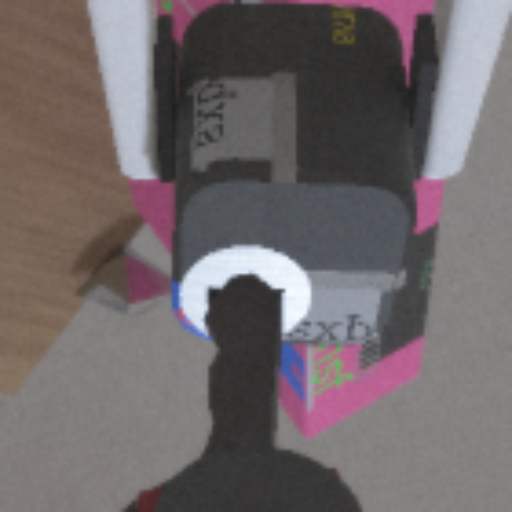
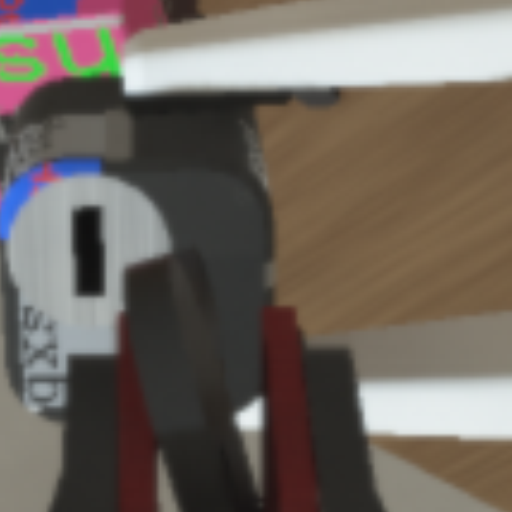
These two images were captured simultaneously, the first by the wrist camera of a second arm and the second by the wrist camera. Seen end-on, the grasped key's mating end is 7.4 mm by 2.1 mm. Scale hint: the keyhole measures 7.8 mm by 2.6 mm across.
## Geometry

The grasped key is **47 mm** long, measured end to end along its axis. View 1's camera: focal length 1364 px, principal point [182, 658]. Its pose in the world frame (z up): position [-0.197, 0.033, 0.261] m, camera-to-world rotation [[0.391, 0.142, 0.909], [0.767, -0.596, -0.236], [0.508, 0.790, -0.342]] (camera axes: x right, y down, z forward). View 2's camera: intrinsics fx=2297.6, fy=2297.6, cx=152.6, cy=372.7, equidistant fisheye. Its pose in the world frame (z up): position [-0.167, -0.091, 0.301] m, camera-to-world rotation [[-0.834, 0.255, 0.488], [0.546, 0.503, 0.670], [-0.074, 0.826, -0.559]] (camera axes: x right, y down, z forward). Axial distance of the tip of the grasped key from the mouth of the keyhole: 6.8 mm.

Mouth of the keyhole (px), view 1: [245, 296]
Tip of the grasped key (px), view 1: [244, 282]
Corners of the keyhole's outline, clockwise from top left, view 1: [207, 285], [284, 288], [282, 307], [206, 304]
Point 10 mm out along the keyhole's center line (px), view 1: [245, 370]
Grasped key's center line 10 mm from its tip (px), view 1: [238, 362]
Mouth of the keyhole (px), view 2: [88, 251]
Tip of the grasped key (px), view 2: [192, 271]
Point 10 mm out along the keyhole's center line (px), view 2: [86, 296]
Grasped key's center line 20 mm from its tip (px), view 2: [197, 357]
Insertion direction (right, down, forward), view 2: [-0.01, -0.40, 0.92]
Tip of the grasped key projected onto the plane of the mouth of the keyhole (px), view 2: [190, 241]
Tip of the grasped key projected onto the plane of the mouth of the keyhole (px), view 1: [244, 232]

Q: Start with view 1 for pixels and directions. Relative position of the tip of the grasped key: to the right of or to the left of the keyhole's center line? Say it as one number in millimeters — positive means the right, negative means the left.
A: -0.1

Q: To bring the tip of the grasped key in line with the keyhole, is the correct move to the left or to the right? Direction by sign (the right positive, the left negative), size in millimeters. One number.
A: 0.1

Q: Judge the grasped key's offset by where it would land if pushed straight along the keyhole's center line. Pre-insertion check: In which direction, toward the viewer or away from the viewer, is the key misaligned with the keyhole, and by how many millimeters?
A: Toward the viewer, 8.4 mm

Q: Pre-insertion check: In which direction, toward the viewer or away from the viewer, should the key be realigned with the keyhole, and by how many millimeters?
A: Away from the viewer, 8.4 mm

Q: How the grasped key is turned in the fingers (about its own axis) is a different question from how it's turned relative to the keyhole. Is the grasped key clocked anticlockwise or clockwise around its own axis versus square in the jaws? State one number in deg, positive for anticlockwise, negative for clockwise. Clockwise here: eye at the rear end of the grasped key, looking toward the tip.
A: 16

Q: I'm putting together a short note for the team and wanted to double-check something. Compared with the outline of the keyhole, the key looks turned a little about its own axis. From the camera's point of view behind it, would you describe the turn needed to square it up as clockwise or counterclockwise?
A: Clockwise

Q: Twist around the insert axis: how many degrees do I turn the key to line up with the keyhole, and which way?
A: 16°, clockwise

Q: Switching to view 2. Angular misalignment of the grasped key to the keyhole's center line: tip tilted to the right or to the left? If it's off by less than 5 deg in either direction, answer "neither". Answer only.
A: neither
